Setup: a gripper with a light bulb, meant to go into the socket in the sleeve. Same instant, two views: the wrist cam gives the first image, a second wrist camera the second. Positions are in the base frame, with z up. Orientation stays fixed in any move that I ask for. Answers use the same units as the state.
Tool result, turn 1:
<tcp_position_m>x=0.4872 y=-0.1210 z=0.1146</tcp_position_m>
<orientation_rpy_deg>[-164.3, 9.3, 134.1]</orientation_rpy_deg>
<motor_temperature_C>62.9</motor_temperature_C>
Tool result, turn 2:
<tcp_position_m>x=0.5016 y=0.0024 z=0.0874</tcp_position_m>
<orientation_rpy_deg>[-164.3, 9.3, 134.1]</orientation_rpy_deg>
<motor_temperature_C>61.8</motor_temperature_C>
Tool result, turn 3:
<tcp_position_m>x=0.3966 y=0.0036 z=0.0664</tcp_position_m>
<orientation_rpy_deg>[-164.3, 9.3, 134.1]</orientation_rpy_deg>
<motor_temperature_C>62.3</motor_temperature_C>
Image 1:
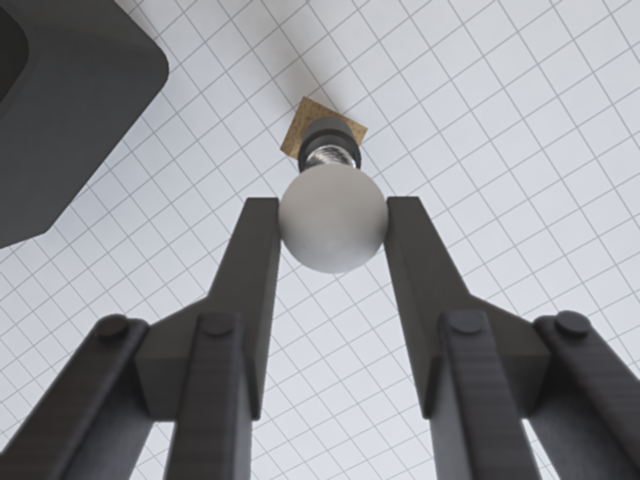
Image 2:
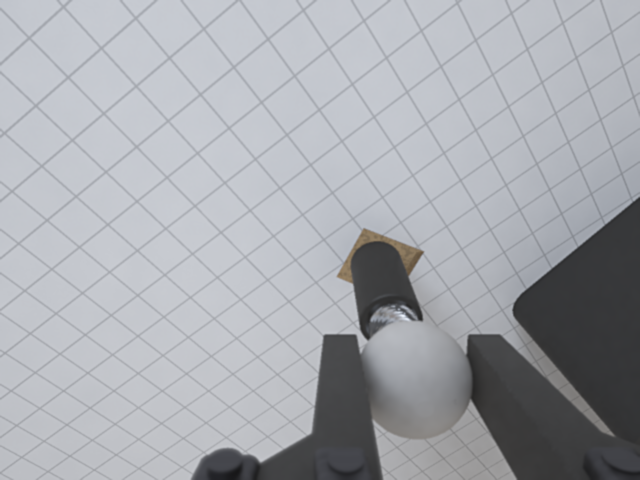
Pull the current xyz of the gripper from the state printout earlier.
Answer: x=0.3966 y=0.0036 z=0.0664
